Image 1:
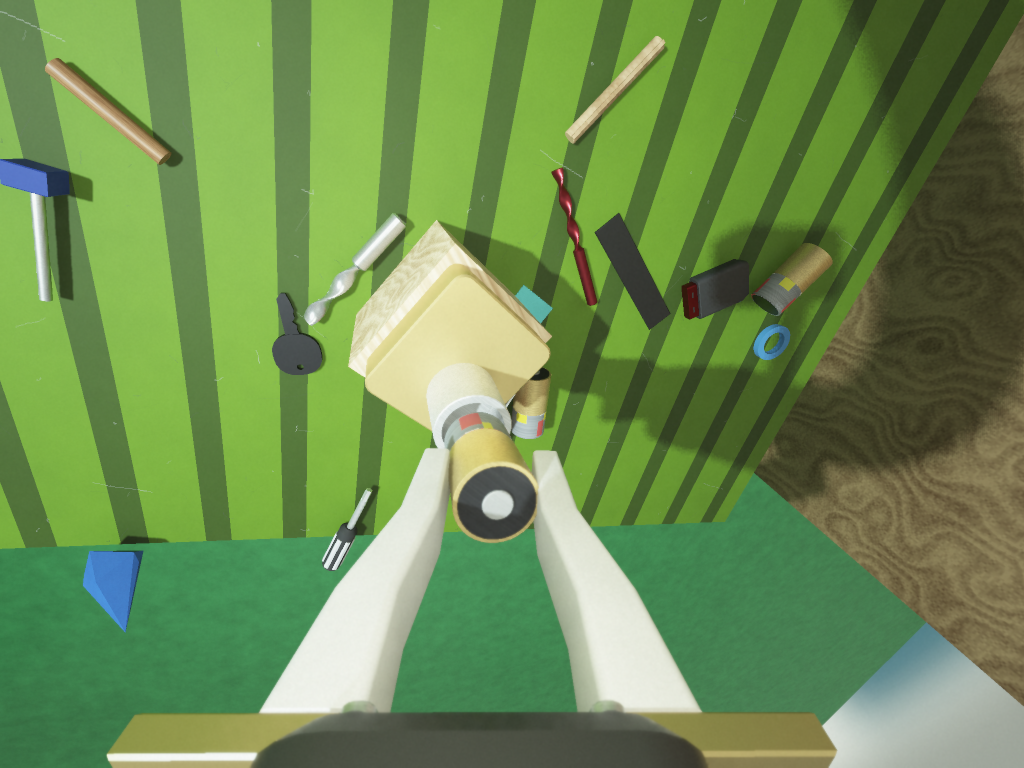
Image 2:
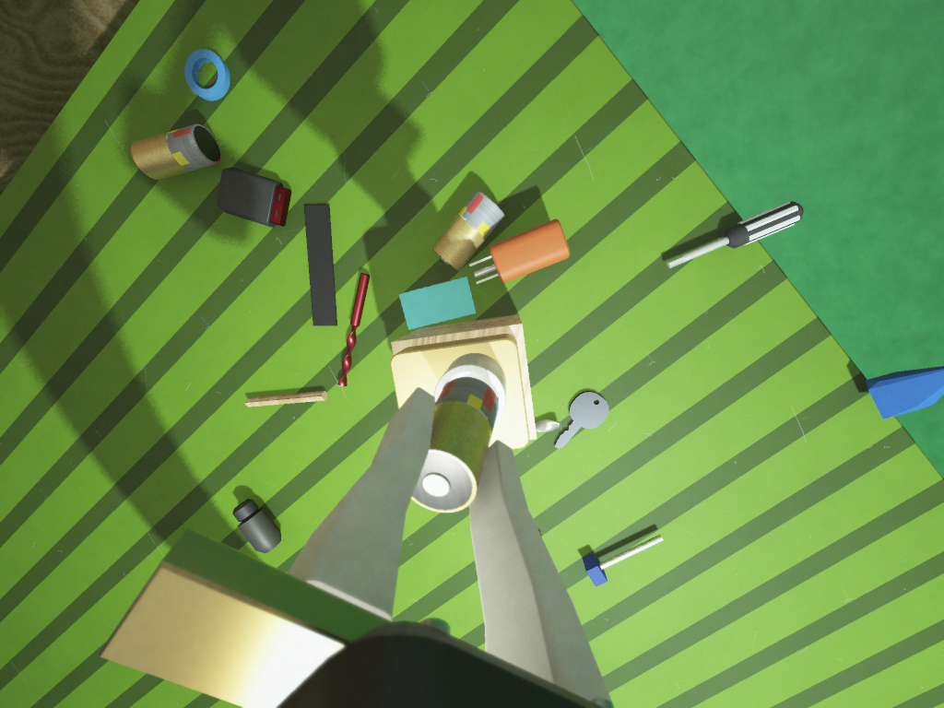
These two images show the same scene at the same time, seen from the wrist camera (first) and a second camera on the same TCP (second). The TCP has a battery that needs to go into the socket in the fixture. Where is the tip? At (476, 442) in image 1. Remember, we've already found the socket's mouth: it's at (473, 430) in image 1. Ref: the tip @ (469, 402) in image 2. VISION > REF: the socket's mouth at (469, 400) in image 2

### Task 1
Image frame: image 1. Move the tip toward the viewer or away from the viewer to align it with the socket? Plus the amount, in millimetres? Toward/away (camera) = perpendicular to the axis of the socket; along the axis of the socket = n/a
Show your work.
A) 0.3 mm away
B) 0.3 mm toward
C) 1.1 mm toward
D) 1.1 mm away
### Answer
Image 1: tip at (476, 442), socket at (473, 430)
Image 2: tip at (469, 402), socket at (469, 400)
Let g be the gap along the axis, d the offset away from image 1's camera, and s the offset to the right in image 1
s ≈ -0.3 mm
In image 1 it looks 5.0 mm out along the axis: 0.59 g + 0.81 d = 5.0
In image 2 it looks 1.1 mm out along the axis: 0.3 g - 0.95 d - 0.08 s = 1.1
Solving: g = 7.0 mm, d = 1.1 mm
Answer: C
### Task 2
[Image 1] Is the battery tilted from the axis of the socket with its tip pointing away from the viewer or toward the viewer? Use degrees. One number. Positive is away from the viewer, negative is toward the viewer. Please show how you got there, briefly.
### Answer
If it were straight, the battery would be seen about 37° from end-on
It's seen about 22° from end-on
Its back end leans 37 - 22 = 15° toward the viewer, so its tip points away from the viewer
Answer: 15
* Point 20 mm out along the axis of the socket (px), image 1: (483, 460)
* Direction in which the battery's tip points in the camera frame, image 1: [-0.19, -0.24, 0.95]
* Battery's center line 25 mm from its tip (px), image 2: (455, 436)
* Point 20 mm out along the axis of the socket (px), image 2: (464, 414)
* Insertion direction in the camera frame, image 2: [0.10, -0.18, 0.98]
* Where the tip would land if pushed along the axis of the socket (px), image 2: (470, 398)
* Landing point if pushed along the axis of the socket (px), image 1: (473, 432)
